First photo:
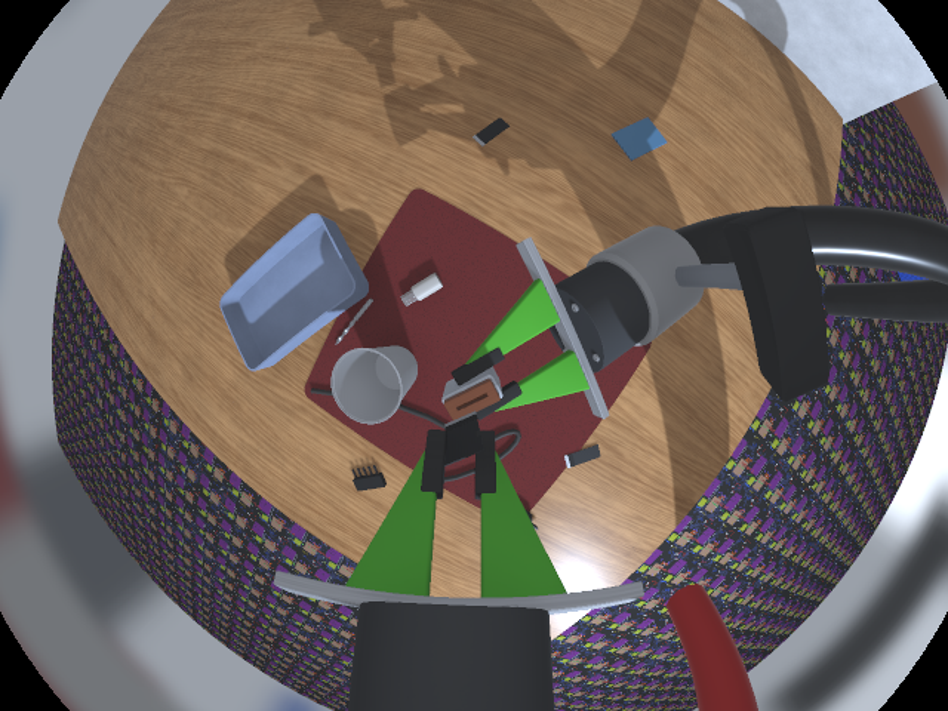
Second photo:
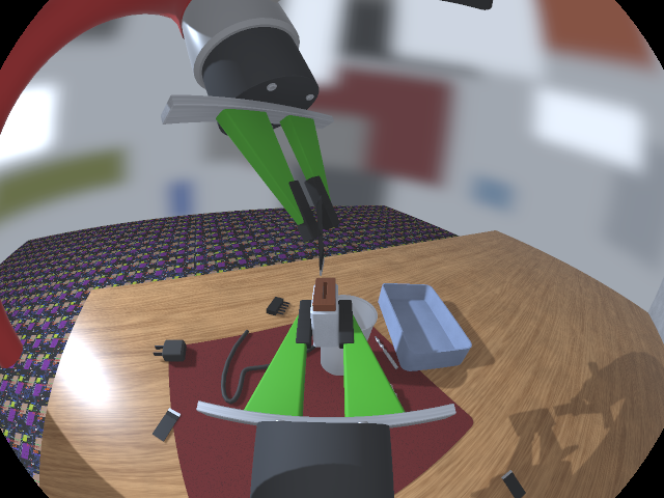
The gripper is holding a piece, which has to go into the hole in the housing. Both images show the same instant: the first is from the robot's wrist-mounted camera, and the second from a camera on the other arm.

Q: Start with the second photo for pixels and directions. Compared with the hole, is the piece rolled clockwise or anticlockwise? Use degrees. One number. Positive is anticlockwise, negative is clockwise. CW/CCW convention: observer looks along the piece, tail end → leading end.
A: -3
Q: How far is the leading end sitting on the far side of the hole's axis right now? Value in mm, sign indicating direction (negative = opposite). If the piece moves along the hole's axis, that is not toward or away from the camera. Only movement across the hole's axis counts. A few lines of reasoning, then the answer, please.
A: The second photo: leading end at (322, 267), hole at (324, 289)
The first photo: leading end at (460, 418), hole at (471, 402)
Let g be the gap along the axis, d the offset away from the second photo's camera, and s the offset to the right in the second photo
s ≈ -1.0 mm
In the second photo it looks 13.4 mm out along the axis: 0.84 g + 0.55 d = 13.4
In the first photo it looks -5.5 mm across the axis (right is positive): -0.83 d - 0.55 s = -5.5
Solving: g = 11.2 mm, d = 7.3 mm
Answer: 7.3
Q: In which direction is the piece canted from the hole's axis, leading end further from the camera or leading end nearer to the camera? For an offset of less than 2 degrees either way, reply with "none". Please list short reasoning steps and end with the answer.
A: If it were straight, the piece would be seen about 62° from end-on
It's seen about 57° from end-on
Its tail end leans 62 - 57 = 5° nearer to the camera, so its leading end points further from the camera
Answer: Further
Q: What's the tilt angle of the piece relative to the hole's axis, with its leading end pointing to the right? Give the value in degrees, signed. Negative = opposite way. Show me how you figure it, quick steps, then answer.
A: Leading end at (322, 267)
30 mm back along its center line: (319, 221)
If it were straight, that would be at (320, 220)
The difference has a component of 0.4 px to the left
At about 1.81 px/mm, that's 0.4 / 1.81 = 0.2 mm
Its tail end leans asin(0.2 / 30) = 0° that way
Answer: 0
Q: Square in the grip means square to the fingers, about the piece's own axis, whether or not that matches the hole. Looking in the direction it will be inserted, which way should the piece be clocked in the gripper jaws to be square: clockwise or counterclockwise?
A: Clockwise
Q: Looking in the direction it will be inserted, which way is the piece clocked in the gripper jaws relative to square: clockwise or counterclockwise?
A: Counterclockwise
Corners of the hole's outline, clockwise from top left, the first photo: (456, 407), (486, 393), (487, 396), (457, 410)
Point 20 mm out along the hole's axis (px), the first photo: (471, 417)
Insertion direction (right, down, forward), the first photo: [0.01, -0.25, 0.97]
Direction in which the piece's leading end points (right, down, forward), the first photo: [-0.07, -0.21, 0.98]
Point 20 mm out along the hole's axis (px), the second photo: (323, 259)
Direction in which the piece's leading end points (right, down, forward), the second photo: [0.02, 0.88, 0.48]
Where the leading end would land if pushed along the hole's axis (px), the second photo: (322, 283)
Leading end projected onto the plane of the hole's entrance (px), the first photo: (461, 409)
